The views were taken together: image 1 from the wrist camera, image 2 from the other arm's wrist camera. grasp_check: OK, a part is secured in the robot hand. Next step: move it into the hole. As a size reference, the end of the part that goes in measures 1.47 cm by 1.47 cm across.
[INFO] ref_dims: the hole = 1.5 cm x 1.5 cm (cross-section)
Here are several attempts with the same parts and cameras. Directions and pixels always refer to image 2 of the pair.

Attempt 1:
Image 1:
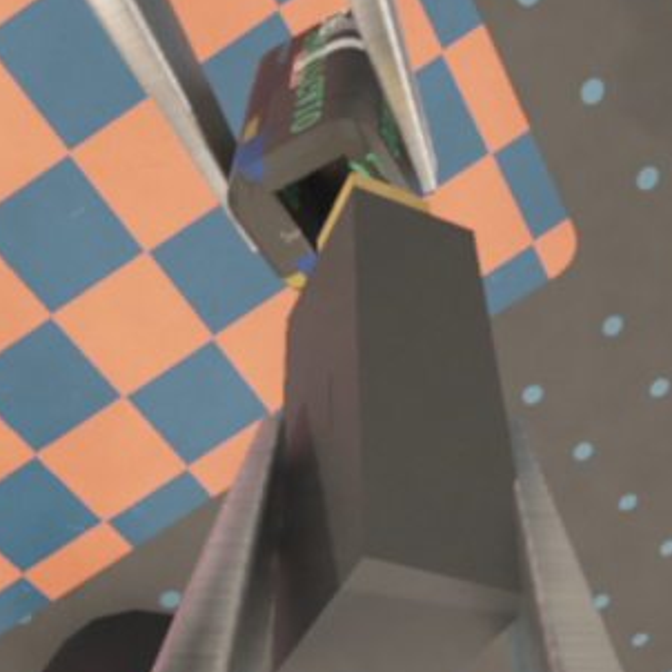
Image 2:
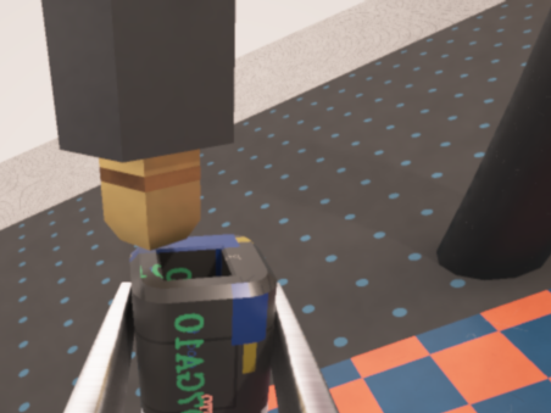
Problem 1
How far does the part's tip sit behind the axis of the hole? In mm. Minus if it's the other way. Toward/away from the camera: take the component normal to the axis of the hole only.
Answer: 0
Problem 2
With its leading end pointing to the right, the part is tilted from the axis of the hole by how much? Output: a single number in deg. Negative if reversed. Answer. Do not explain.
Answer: 0
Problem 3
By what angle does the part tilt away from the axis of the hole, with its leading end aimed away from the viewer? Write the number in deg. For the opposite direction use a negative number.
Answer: -5
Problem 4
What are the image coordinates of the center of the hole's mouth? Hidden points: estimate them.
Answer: [193, 261]
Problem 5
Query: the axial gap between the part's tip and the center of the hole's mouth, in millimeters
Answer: 6

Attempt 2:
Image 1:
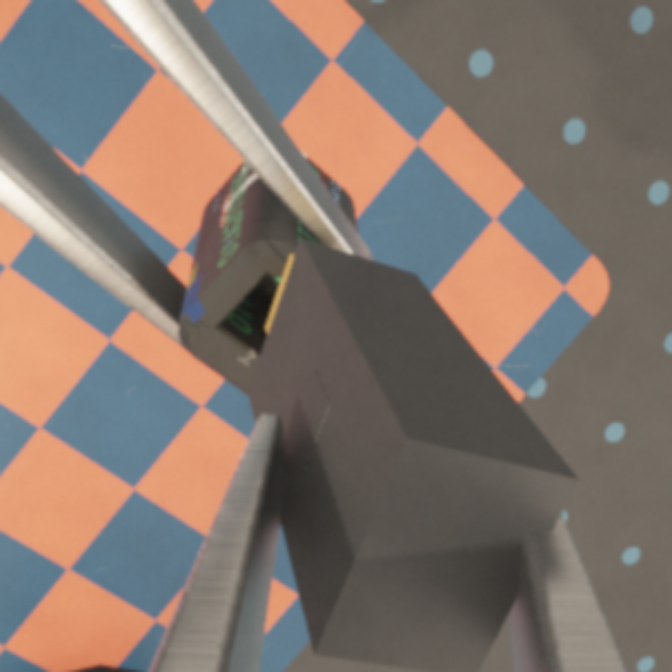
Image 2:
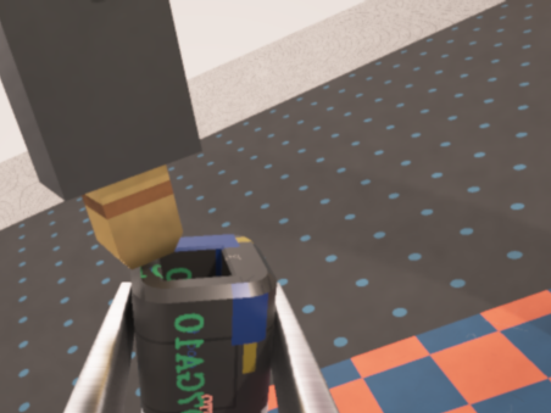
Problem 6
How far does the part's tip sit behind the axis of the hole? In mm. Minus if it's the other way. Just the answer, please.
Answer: 0
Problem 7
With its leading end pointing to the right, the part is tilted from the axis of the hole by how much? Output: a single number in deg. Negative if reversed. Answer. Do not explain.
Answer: 12
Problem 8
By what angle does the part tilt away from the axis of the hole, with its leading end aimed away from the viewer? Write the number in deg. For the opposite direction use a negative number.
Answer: -1
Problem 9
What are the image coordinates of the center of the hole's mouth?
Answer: [193, 261]
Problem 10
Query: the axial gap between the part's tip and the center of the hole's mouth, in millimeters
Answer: 3

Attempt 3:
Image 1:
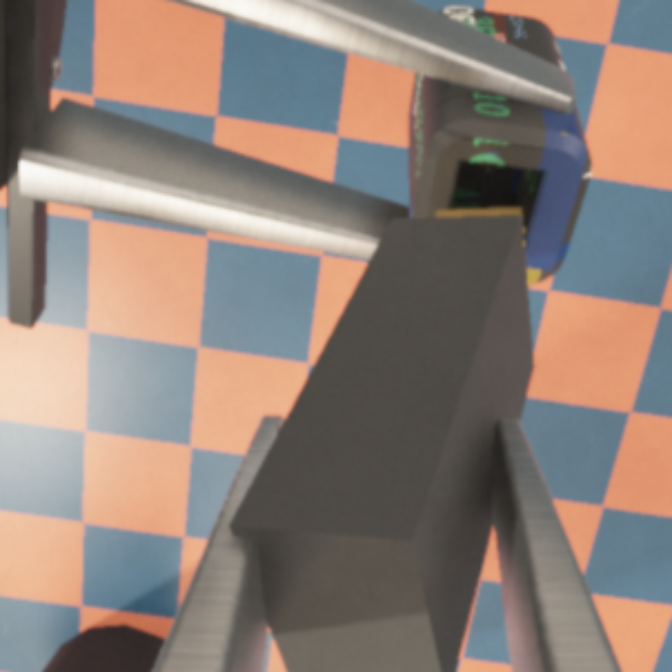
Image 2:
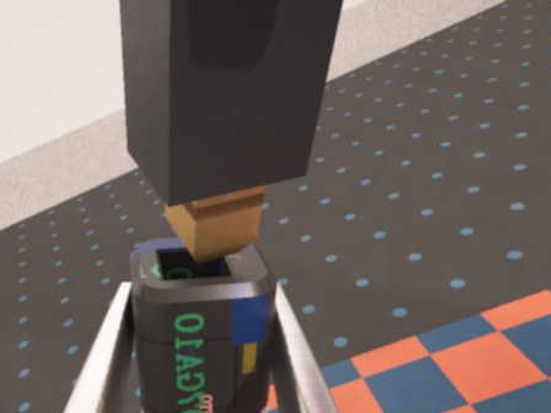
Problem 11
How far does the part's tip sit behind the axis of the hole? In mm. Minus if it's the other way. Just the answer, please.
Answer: 0
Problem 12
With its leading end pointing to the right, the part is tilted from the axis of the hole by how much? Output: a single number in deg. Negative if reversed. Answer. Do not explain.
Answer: -3
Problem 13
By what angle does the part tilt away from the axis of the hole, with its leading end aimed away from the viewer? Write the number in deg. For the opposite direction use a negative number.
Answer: 14
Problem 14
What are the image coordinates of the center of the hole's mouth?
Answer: [193, 261]
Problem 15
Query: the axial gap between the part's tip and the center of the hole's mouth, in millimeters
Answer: 4

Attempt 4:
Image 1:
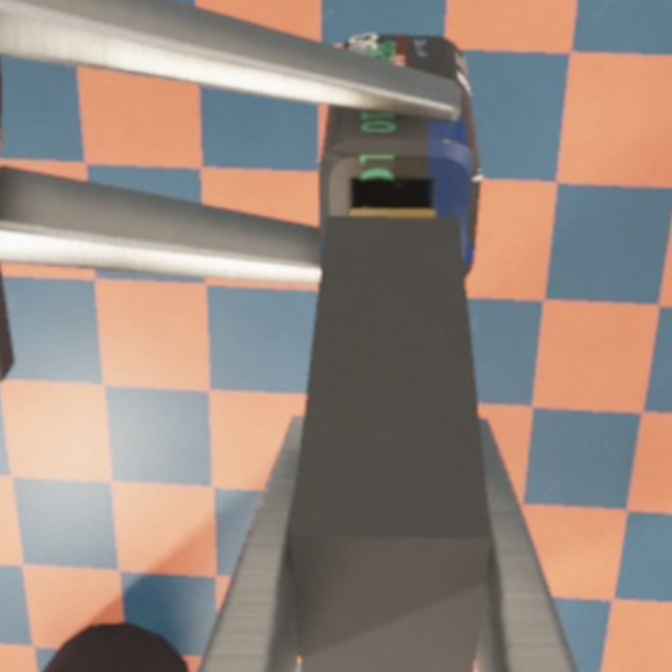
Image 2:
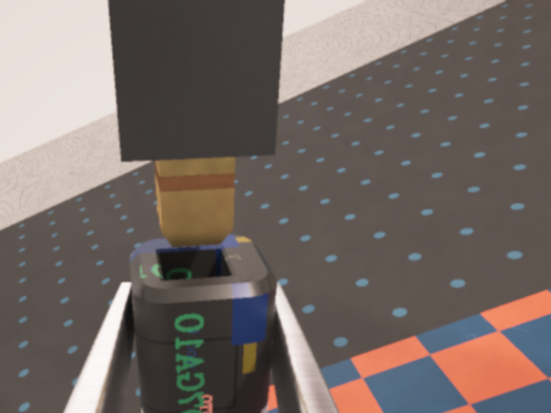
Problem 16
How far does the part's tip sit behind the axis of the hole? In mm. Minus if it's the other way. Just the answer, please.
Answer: 0
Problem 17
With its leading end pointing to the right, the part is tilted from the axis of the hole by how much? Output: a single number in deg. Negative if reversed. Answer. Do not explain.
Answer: 0
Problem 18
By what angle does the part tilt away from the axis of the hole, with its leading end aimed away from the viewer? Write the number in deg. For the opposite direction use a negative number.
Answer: 0
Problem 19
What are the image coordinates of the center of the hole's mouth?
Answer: [193, 261]
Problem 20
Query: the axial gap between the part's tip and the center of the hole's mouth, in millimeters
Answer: 6

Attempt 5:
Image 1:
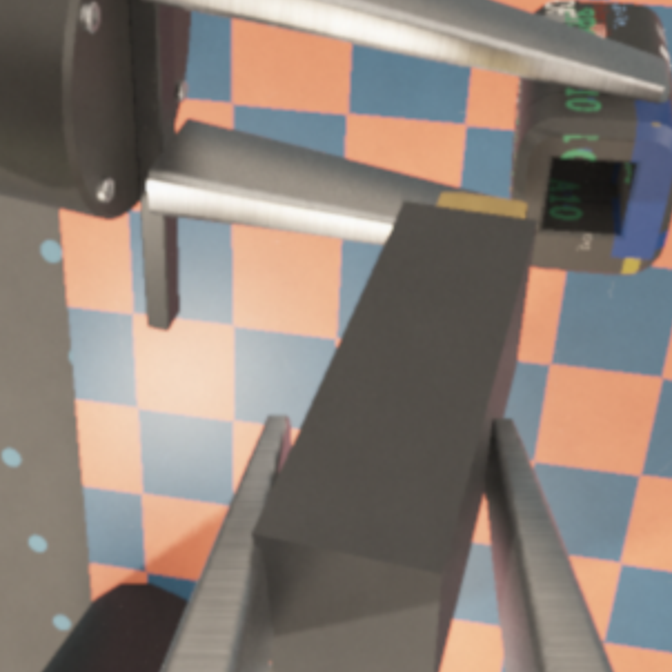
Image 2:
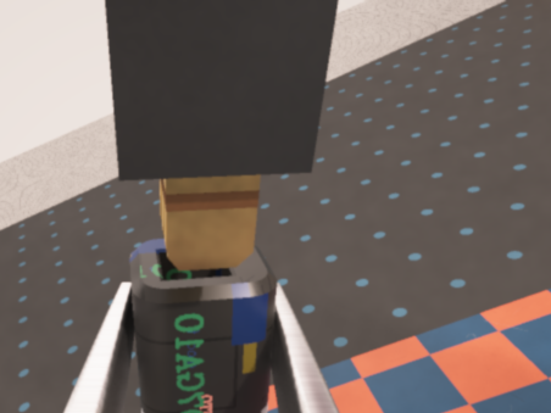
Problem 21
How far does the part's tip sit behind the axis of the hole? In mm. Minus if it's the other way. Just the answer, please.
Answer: -18
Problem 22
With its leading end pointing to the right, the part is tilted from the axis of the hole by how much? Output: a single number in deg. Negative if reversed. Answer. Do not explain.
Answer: -1
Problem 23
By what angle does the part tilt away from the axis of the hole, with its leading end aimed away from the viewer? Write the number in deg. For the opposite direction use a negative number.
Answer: 7
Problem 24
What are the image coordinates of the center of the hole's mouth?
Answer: [193, 261]
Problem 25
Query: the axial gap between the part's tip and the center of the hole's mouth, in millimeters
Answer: 10

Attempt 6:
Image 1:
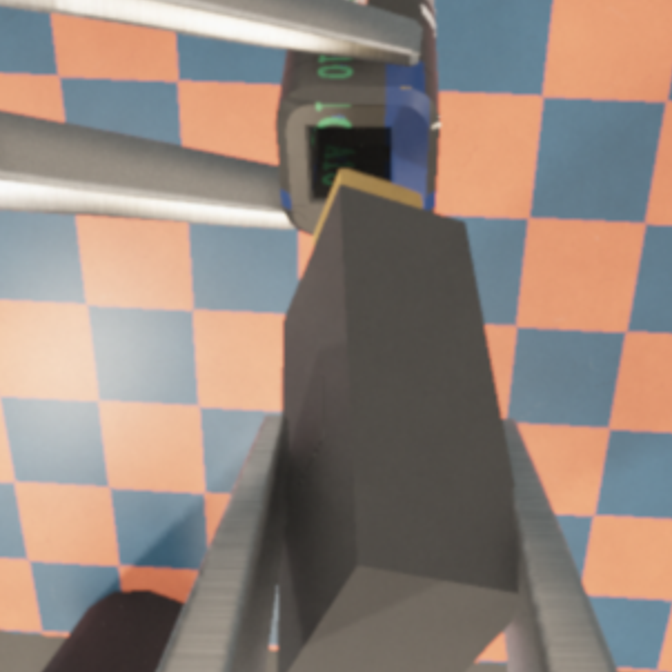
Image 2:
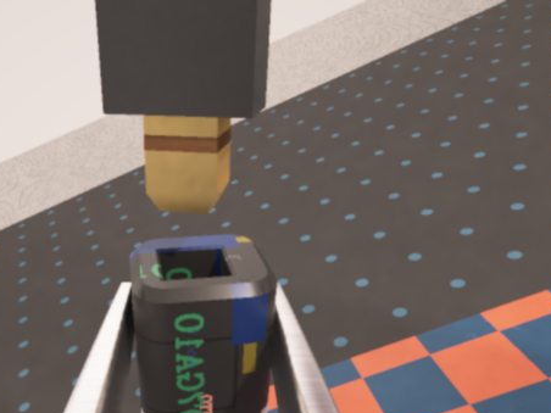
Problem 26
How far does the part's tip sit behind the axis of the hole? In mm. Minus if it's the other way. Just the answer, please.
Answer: 3
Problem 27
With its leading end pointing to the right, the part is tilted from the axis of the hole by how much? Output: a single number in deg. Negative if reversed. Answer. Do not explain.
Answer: -1
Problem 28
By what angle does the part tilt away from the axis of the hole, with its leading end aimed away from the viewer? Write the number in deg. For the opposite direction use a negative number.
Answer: -4
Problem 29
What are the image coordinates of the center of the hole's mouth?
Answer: [193, 261]
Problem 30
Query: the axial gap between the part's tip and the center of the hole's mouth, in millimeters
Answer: 12
